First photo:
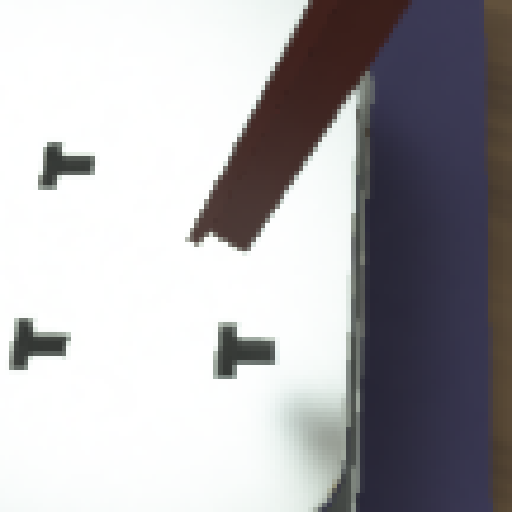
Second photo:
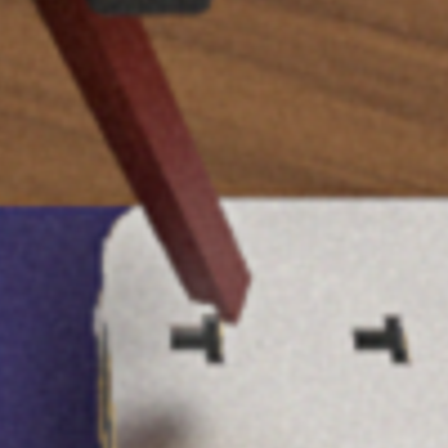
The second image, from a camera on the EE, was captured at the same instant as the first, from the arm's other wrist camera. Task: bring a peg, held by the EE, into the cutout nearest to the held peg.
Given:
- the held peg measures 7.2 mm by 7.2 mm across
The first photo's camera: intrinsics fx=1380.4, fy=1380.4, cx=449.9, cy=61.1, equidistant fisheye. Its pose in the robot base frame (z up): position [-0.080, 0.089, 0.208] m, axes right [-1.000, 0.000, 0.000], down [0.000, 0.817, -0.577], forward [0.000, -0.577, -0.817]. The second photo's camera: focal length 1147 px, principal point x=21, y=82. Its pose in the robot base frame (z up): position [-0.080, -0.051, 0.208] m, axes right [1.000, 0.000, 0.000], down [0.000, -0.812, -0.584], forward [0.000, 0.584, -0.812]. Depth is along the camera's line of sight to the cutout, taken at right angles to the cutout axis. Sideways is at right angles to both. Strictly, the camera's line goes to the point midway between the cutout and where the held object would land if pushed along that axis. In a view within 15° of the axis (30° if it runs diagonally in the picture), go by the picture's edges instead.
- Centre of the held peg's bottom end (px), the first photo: x=225, y=231
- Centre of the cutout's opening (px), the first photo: x=245, y=350
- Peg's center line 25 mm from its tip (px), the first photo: x=278, y=139
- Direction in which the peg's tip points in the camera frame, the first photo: [-0.35, 0.47, 0.81]
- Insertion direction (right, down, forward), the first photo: [0.00, 0.58, 0.82]
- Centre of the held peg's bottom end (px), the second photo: x=218, y=296
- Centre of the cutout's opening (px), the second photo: x=196, y=338
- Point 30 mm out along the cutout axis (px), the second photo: x=225, y=245
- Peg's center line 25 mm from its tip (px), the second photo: x=169, y=194
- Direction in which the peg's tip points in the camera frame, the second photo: [0.35, 0.61, 0.71]
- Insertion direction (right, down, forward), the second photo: [0.00, 0.58, 0.81]
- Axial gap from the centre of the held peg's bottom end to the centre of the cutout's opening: 24.3 mm
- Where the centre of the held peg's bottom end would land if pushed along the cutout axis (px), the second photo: x=196, y=367
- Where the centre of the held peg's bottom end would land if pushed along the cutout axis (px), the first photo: x=251, y=318
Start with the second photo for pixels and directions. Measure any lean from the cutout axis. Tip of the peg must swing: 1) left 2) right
1
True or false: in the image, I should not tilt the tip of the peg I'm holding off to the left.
False
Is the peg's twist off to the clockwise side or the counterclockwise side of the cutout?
clockwise
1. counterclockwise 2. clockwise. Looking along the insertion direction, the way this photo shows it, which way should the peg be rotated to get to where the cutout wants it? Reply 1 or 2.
1
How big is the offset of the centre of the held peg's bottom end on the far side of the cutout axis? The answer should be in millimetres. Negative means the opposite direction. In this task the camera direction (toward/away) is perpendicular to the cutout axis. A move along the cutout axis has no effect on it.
-4.4
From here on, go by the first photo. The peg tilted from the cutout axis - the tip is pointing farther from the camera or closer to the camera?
Farther
